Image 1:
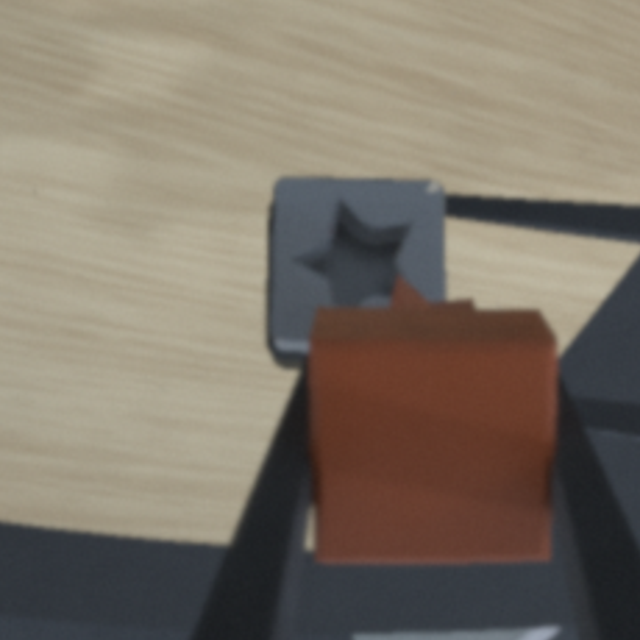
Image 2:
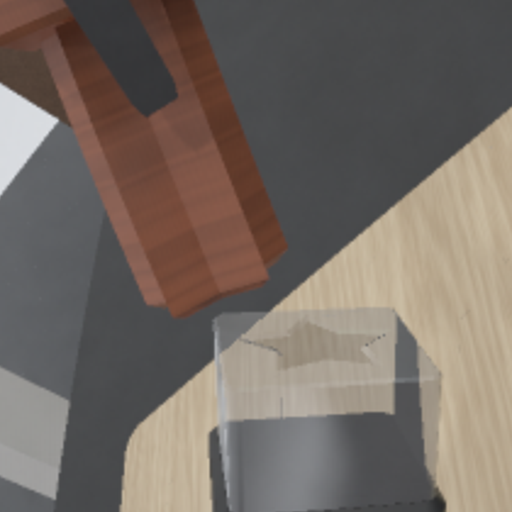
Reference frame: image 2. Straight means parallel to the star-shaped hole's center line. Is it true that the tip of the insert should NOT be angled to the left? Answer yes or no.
no
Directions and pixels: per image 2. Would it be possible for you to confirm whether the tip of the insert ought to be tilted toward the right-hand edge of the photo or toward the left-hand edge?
It ought to be tilted toward the left-hand edge.
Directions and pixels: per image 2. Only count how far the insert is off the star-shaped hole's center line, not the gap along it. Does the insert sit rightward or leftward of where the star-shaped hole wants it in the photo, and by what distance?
Leftward, 11.9 mm
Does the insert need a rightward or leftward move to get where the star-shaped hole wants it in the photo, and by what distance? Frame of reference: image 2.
Rightward, 11.9 mm
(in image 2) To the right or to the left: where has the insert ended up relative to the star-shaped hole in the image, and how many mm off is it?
To the left, 11.9 mm
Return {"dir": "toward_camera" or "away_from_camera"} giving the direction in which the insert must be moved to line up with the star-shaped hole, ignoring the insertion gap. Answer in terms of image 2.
{"dir": "away_from_camera"}
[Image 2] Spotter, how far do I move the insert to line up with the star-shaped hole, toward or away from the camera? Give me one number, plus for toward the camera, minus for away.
-9.2 mm
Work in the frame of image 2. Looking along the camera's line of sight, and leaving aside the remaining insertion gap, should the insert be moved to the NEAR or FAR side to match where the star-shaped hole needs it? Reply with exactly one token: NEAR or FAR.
FAR
